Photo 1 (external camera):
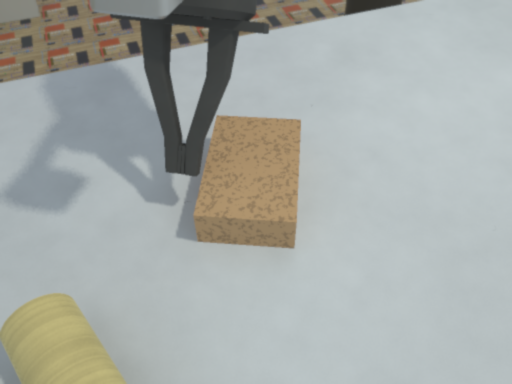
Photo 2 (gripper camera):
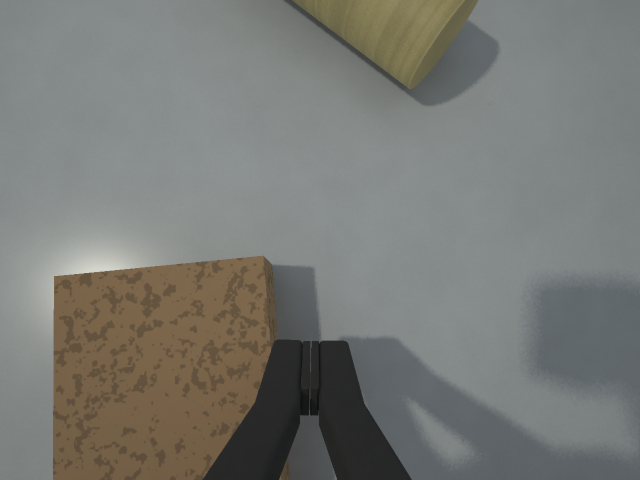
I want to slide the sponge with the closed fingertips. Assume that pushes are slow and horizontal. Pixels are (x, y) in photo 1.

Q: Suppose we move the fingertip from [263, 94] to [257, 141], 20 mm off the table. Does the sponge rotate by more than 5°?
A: No
